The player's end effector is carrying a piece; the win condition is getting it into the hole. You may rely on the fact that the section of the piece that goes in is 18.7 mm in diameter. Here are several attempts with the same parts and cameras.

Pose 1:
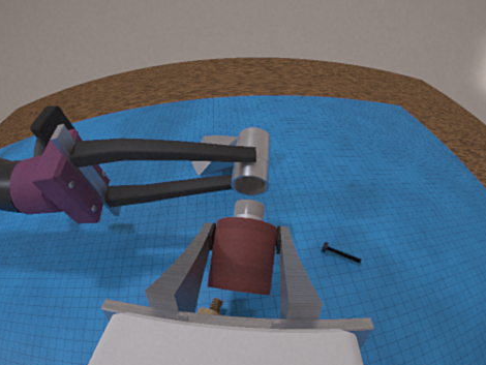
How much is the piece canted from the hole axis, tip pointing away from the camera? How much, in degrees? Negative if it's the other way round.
-9
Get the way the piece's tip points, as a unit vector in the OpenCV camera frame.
[0.12, -0.95, 0.27]

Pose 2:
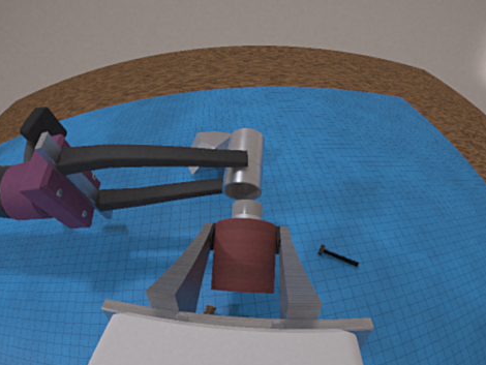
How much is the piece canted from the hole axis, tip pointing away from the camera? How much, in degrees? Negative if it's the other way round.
-7
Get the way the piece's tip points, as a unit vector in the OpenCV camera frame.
[0.05, -0.96, 0.26]

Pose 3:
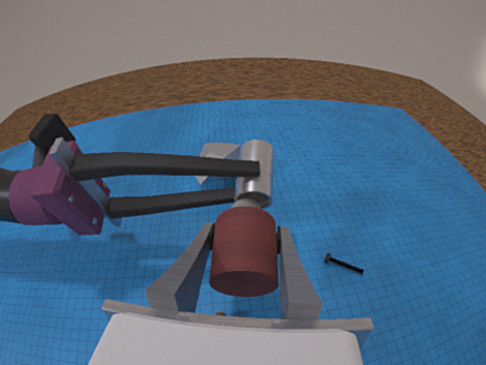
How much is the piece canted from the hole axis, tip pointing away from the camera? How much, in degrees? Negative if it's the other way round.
12
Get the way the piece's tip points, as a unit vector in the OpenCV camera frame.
[-0.01, -0.80, 0.59]

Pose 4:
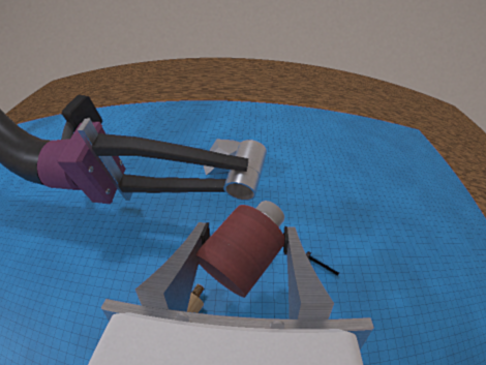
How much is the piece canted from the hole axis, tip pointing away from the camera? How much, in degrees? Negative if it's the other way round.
0
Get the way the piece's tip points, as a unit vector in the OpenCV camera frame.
[0.58, -0.71, 0.41]
